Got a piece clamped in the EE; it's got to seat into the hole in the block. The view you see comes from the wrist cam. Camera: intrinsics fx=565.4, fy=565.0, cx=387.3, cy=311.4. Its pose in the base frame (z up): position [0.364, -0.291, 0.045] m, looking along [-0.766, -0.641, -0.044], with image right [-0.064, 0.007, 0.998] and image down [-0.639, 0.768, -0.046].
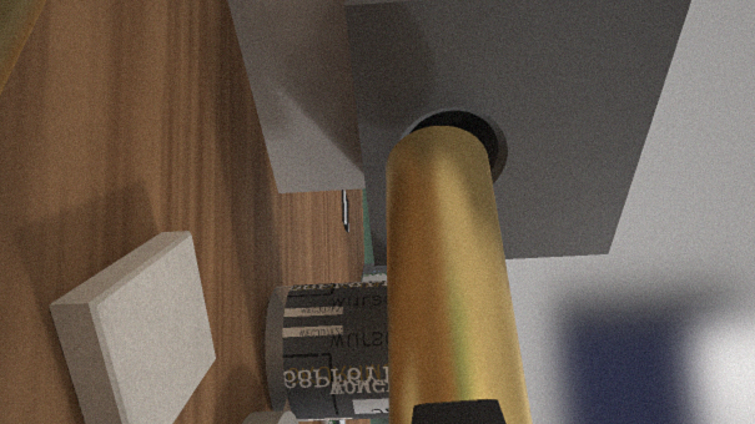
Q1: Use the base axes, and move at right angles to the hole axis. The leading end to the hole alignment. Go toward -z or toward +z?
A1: +z
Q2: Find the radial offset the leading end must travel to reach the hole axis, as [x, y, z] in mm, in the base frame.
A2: [-4.2, 0.0, 4.1]
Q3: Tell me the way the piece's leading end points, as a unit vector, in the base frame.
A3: [0.09, -1.00, 0.00]
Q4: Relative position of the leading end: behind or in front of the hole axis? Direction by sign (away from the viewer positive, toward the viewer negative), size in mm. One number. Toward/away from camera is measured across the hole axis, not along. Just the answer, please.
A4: -5
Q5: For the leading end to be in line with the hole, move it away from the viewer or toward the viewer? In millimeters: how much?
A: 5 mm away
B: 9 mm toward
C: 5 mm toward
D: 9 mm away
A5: A
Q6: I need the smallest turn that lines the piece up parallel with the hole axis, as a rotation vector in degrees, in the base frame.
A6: [0, 0, -5]
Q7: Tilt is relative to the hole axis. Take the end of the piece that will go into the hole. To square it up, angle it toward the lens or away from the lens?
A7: Away from the lens
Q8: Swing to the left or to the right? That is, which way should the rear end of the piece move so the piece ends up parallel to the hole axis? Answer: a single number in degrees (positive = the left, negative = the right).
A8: -1
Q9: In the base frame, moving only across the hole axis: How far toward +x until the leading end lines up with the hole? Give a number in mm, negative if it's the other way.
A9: -4
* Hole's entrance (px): (450, 158)
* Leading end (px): (436, 168)
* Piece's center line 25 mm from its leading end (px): (444, 249)
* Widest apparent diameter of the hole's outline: 98 px
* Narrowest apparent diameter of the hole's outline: 81 px
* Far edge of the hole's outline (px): (454, 196)
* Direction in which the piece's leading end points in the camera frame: [-0.01, -0.82, 0.57]
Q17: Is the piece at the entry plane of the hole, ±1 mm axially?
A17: No
